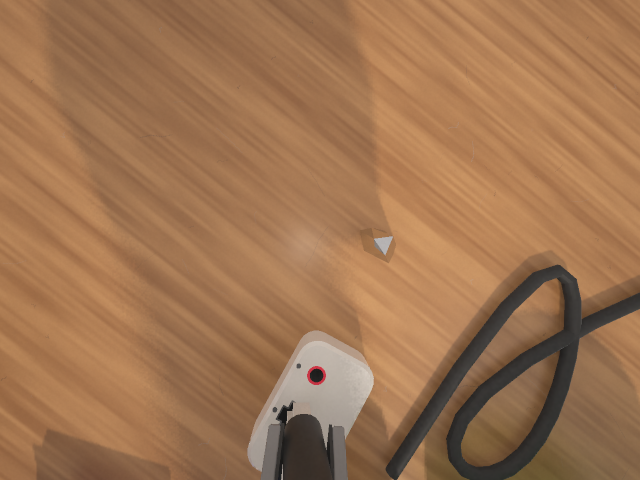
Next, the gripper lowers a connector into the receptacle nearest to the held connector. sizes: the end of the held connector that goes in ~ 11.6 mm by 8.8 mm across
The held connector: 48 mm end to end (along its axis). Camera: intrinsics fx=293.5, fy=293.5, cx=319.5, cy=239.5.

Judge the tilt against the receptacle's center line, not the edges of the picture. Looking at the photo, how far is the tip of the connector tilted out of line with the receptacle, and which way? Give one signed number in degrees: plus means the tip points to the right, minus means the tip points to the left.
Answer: -3.5°

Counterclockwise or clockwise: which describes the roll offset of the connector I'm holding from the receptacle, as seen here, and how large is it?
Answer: Counterclockwise, 26.6°.

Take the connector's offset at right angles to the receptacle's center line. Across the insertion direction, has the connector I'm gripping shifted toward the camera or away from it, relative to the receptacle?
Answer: It has shifted toward the camera.

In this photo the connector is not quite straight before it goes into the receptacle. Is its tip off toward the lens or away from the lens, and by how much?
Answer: Away from the lens, 3.3°

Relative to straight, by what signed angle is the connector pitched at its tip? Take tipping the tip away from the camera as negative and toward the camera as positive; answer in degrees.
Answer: -3.3°

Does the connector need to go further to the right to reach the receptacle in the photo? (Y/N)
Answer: N

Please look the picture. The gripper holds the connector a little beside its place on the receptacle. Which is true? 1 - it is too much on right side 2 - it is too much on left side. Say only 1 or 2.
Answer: 1

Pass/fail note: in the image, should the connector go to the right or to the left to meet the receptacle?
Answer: To the left
